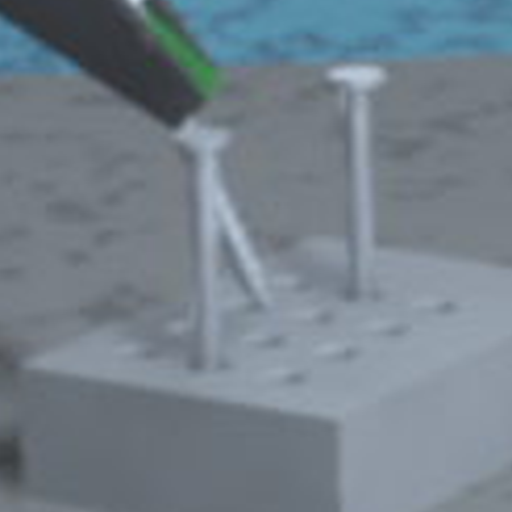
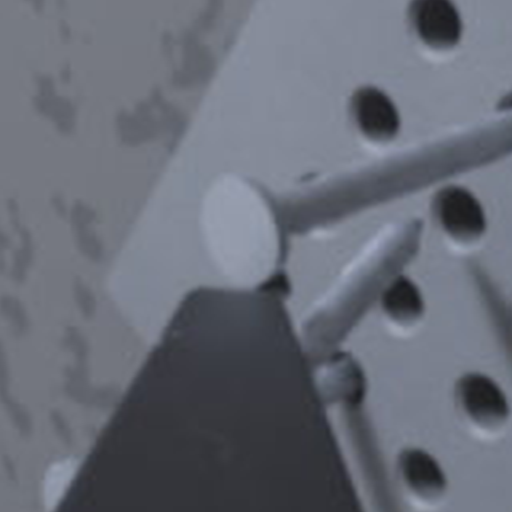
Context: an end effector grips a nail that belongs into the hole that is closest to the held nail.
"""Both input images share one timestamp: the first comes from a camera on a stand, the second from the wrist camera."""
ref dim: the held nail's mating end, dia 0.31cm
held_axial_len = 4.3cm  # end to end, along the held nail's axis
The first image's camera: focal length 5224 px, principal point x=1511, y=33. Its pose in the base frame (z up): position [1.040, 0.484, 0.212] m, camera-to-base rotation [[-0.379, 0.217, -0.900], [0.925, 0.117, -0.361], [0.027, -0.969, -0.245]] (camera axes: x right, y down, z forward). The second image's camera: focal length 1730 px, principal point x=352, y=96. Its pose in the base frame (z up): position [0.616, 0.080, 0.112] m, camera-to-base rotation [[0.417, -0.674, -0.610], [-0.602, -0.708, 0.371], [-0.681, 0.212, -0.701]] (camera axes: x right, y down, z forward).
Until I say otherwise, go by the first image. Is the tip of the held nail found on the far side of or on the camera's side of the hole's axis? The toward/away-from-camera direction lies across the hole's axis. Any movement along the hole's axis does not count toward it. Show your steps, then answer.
The first image: tip at x=268, y=315, hole at x=261, y=340
The second image: tip at x=420, y=219, hole at x=457, y=219
Let g be the gap along the axis, d the offset away from the first image's camera, and s the offset to the right in the first image
s ≈ 0.9 mm
In the first image it looks 3.0 mm out along the axis: 0.95 g + 0.3 d = 3.0
In the second image it looks -1.1 mm across the axis (down is positive): 0.87 d - 0.5 s = -1.1
Solving: g = 3.4 mm, d = -0.7 mm
So: camera's side

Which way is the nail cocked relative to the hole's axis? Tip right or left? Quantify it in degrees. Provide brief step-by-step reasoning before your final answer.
Tip at x=268, y=315
20 mm back along its center line: x=201, y=167
If it were straight, that would be at x=263, y=155
The difference has a component of 62.5 px left
At about 8.53 px/mm, that's 62.5 / 8.53 = 7.3 mm
Its rear end leans asin(7.3 / 20) = 21° that way, so its tip points right
So: right, 21 degrees
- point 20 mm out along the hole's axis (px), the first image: x=256, y=181
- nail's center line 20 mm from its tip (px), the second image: x=318, y=334
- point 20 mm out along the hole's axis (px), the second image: x=270, y=296
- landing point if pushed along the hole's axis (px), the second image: x=449, y=207
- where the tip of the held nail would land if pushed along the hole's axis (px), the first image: x=269, y=342
